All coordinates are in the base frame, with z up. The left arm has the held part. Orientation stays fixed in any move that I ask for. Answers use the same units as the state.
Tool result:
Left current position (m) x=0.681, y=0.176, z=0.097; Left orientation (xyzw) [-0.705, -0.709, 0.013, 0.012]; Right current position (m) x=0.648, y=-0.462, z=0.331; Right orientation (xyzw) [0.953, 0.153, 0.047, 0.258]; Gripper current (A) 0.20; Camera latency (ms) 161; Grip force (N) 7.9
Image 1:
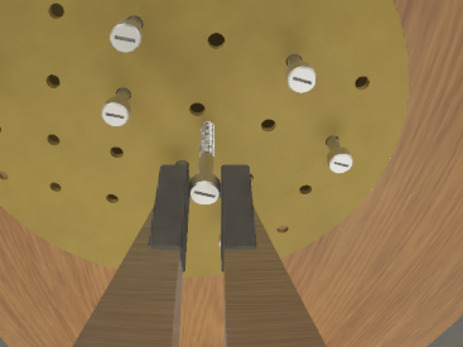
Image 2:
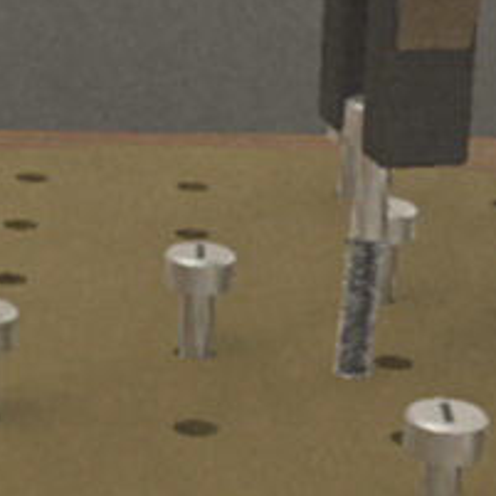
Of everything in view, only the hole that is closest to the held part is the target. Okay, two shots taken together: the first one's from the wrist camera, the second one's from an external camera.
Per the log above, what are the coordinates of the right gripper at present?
x=0.648, y=-0.462, z=0.331
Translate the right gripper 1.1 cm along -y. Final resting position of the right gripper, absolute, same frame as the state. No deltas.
x=0.648, y=-0.473, z=0.331
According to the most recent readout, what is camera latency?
161 ms
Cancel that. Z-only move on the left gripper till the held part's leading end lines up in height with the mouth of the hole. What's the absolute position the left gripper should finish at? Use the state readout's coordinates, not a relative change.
x=0.681, y=0.176, z=0.097
